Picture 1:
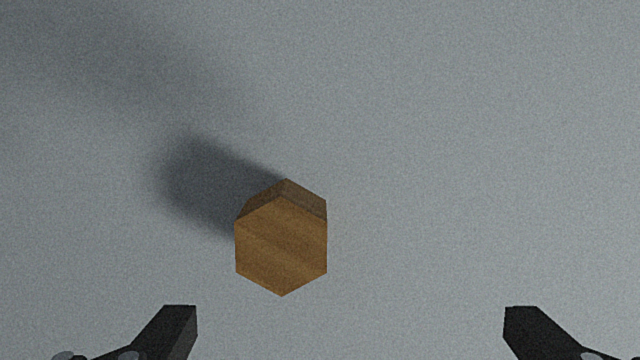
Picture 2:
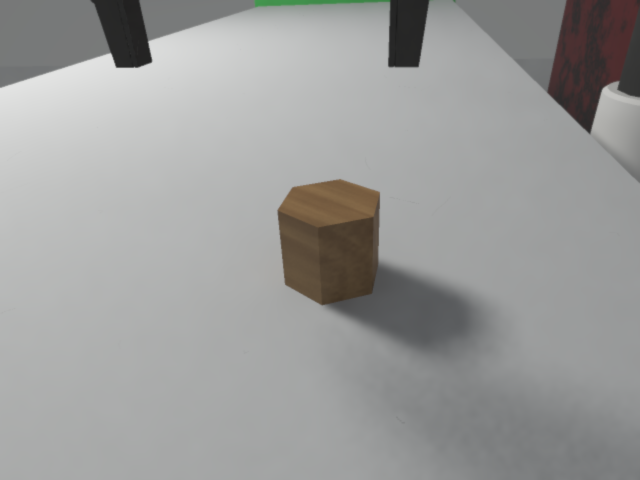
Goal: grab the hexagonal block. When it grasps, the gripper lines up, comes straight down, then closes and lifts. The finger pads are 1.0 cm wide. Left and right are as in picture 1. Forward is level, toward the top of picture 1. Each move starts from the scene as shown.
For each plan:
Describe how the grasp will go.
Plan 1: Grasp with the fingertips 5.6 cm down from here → It's held firmly, and lifts cleanly.
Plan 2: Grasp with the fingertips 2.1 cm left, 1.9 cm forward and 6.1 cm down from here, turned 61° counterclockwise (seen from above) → It's held firmly, and lifts cleanly.
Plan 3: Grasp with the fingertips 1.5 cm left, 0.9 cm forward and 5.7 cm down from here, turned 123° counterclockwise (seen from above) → It's held firmly, and lifts cleanly.
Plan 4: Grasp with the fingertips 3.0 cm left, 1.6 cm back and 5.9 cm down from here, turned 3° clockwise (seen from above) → A finger catches its edge, and pushes it aside.
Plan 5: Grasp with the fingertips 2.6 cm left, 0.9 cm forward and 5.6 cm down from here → It's held firmly, and lifts cleanly.
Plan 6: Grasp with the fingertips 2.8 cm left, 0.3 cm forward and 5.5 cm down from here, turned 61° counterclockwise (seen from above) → It's held firmly, and lifts cleanly.
